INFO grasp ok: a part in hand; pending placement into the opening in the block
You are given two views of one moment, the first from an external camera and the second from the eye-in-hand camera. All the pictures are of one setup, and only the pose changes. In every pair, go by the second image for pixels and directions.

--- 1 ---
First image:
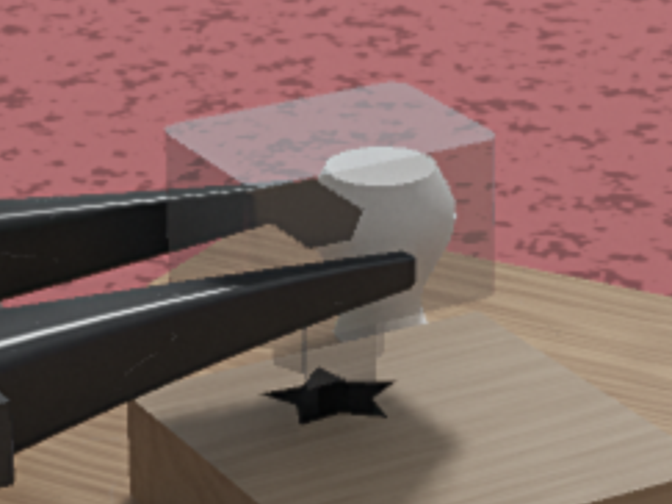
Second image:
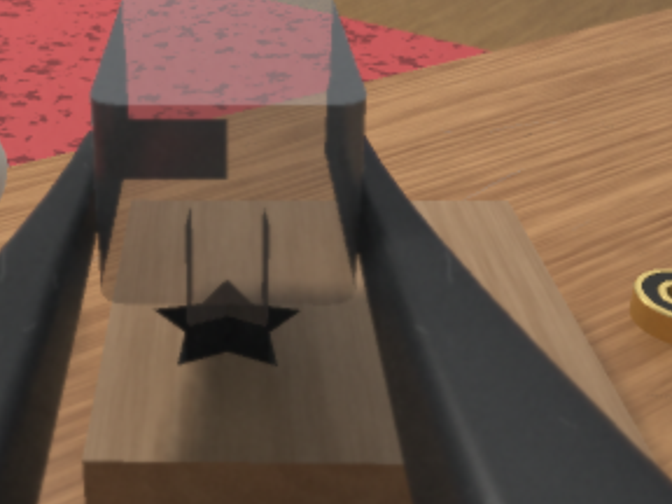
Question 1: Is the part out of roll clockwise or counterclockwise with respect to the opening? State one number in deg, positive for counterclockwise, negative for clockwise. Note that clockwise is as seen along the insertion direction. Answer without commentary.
0.0
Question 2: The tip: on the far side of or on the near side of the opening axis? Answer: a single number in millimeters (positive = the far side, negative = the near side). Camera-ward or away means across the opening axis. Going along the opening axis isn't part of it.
0.0
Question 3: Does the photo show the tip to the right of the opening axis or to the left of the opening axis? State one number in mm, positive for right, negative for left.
0.0
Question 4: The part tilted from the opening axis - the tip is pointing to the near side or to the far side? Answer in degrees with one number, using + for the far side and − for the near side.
0.0

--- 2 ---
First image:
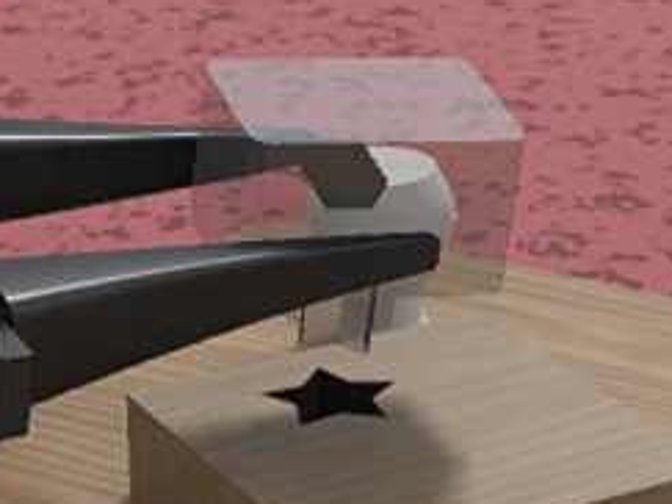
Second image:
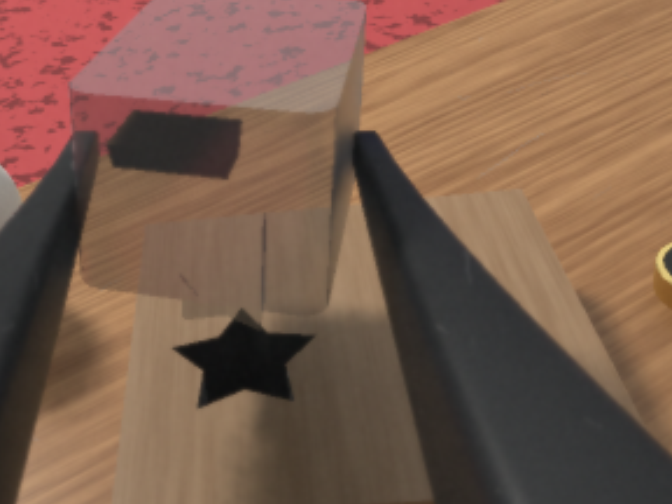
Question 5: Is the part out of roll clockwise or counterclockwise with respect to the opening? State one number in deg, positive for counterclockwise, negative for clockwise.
-12.6
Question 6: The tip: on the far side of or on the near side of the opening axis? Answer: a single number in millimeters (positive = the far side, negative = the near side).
0.8
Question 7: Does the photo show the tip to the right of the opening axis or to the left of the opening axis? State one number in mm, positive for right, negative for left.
-0.4
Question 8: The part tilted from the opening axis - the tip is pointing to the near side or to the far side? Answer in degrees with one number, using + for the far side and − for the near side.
-4.1

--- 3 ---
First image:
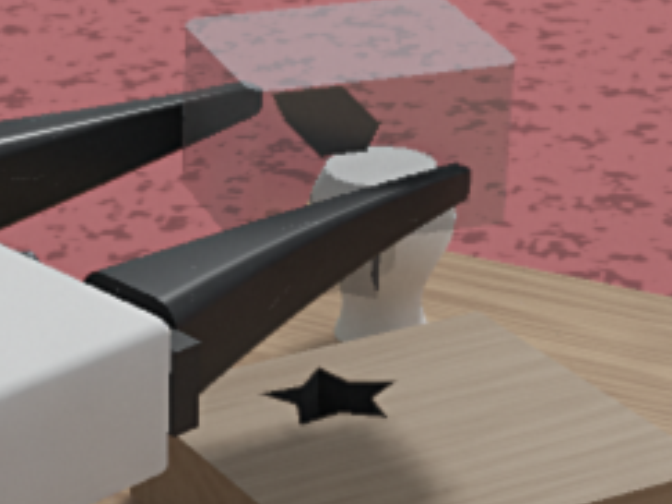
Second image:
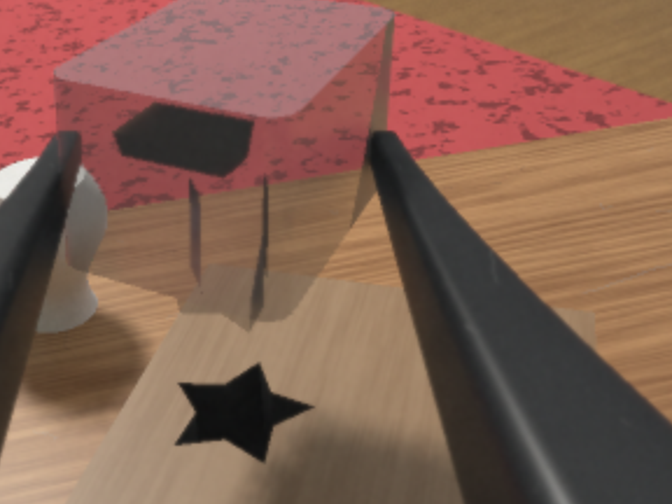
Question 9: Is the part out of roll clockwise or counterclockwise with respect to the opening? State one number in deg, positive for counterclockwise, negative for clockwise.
-7.2
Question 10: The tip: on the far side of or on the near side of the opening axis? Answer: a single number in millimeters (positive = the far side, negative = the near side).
0.7
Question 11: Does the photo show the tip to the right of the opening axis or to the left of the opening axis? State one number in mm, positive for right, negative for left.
1.2
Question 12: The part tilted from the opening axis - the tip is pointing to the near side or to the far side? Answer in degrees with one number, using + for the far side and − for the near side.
-0.1
